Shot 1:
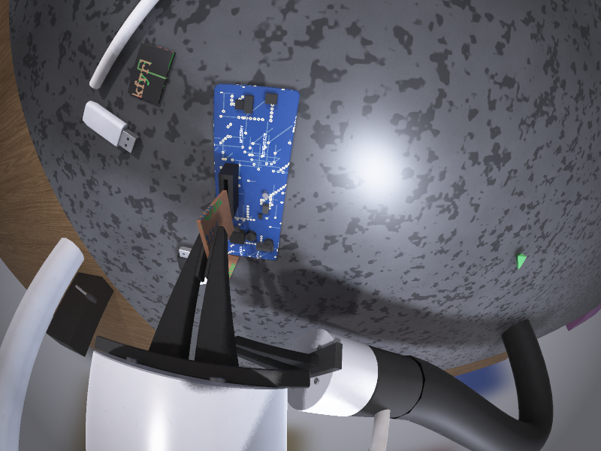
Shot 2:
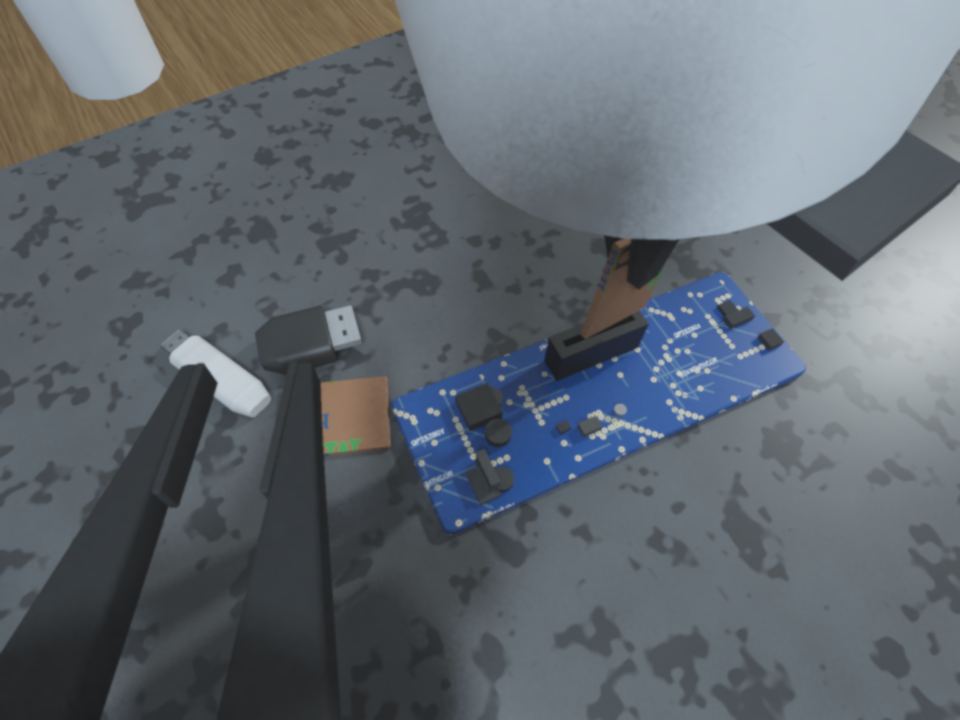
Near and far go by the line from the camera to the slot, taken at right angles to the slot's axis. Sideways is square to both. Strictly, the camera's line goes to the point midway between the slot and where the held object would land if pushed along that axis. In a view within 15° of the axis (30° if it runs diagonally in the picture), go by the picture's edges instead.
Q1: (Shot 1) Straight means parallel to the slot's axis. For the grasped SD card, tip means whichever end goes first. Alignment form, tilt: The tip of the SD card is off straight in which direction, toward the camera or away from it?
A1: The tip is off straight by 6° away from the camera.

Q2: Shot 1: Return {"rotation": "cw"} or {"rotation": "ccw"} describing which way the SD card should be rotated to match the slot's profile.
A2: {"rotation": "cw"}

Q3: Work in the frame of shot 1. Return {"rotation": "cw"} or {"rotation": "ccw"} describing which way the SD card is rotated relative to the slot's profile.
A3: {"rotation": "ccw"}

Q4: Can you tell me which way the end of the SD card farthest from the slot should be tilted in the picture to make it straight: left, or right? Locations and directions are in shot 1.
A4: Right

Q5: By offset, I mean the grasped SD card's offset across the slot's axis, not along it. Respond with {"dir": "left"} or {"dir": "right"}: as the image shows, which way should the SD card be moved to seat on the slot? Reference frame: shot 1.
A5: {"dir": "left"}
